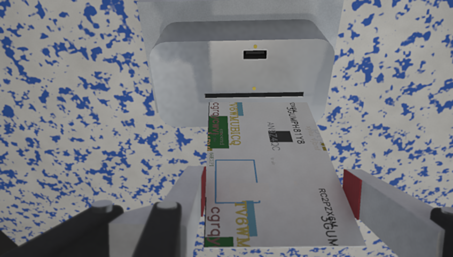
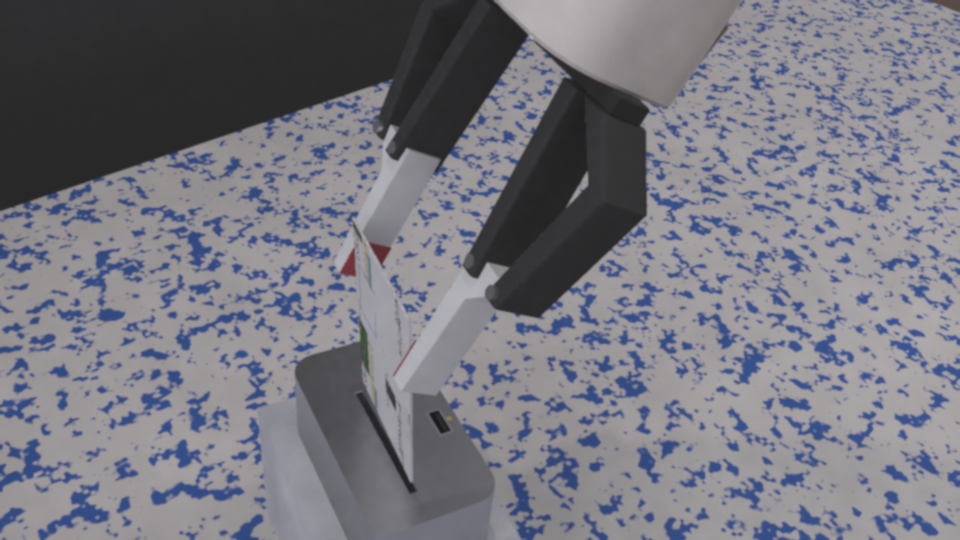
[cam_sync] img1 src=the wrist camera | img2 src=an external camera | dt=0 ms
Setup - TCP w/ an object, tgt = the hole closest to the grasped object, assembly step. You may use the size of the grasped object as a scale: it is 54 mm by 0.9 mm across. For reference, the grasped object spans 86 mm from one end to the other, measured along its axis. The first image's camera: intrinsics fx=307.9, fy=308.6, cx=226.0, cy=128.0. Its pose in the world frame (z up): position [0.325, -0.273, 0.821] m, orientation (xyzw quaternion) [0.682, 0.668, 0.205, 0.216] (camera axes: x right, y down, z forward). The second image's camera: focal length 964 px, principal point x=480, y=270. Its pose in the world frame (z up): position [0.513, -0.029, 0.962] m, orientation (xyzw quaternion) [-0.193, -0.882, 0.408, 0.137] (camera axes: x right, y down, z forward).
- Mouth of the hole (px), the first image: x=253, y=95
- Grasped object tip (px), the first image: x=258, y=102
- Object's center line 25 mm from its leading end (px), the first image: x=263, y=131
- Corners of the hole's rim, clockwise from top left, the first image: x=204, y=93, x=303, y=92, x=302, y=96, x=205, y=98
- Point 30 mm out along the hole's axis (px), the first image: x=257, y=124
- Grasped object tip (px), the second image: x=386, y=429
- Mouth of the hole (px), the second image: x=384, y=439
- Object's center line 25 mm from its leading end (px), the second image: x=385, y=387
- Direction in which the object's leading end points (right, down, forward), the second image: [-0.04, 0.74, 0.68]
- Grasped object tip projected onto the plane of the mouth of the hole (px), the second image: x=386, y=443
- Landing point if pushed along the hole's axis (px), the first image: x=257, y=95
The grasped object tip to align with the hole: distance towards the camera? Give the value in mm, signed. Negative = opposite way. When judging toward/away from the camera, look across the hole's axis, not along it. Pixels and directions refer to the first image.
0.4
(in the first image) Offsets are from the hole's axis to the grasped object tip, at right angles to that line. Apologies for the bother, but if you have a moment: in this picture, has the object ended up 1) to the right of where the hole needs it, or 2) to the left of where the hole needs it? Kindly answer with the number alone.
1
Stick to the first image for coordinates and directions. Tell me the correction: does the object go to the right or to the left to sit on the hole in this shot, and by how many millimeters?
To the left, 1.8 millimeters
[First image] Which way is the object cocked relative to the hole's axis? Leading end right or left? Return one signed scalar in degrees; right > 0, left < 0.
-1
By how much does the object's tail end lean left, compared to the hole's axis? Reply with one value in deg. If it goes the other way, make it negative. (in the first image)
-1
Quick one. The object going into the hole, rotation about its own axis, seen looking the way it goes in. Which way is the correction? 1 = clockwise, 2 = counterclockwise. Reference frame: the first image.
2
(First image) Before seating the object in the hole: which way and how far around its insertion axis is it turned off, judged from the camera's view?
clockwise 2°
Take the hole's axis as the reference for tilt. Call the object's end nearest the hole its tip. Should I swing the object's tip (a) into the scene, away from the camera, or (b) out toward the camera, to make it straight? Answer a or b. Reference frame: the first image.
a
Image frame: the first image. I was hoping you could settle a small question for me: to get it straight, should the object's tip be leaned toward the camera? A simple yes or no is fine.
No
